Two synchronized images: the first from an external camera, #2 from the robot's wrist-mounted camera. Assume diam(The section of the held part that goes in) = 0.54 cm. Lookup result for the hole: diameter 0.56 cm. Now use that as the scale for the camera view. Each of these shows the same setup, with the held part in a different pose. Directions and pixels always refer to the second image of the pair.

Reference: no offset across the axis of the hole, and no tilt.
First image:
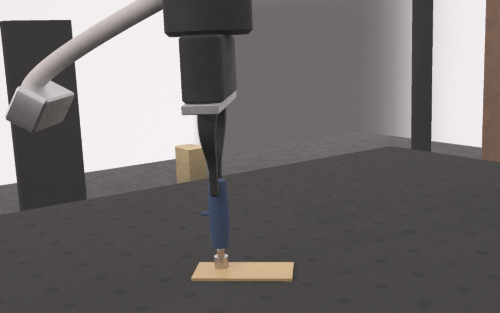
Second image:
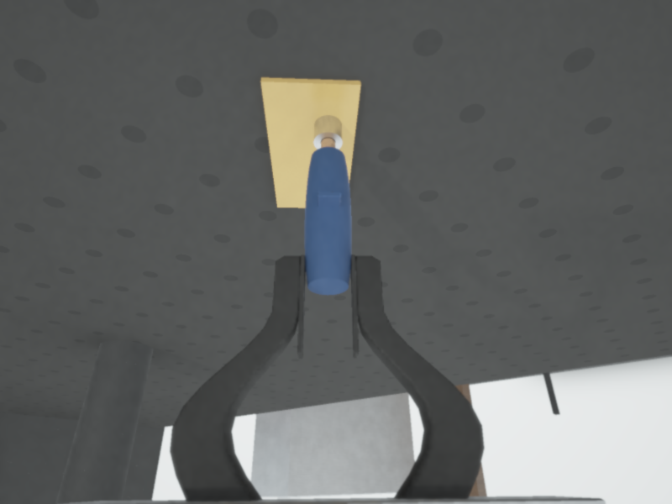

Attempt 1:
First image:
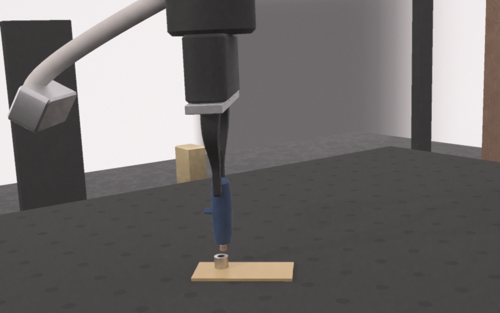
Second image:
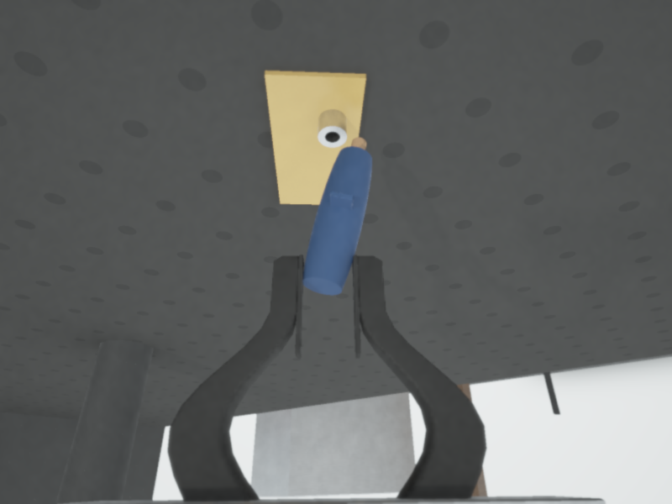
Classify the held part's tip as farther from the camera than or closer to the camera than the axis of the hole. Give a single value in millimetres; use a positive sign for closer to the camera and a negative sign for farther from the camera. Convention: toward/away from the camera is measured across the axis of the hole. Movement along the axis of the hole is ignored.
-1.3
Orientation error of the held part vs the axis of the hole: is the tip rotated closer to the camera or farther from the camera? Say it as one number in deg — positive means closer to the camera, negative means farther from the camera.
1
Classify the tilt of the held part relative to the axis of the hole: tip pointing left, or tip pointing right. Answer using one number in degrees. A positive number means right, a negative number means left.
13
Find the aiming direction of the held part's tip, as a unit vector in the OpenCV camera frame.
[0.22, -0.87, 0.45]

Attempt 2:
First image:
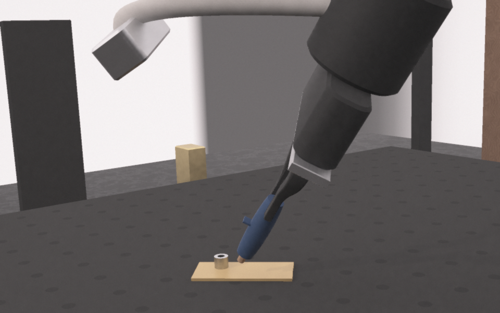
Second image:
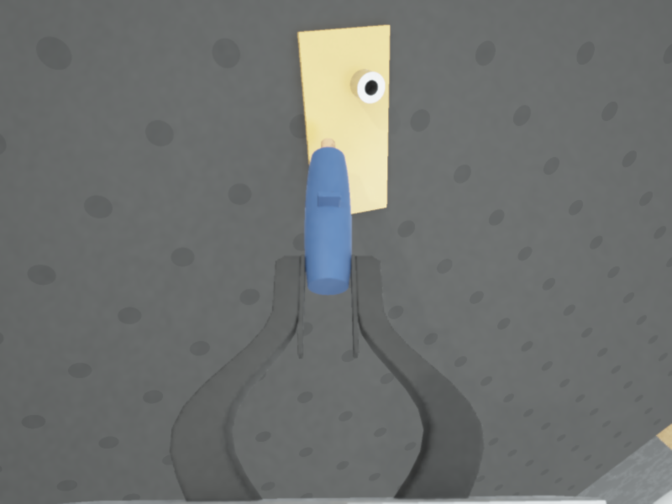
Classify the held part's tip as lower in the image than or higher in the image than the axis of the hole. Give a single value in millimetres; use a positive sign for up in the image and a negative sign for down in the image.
-17.8
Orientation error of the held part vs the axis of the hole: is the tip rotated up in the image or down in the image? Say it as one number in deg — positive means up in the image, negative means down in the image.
30
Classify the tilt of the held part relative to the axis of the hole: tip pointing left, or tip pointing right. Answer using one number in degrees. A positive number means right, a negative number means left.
15
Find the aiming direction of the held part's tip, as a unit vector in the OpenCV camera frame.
[-0.01, -0.87, 0.49]
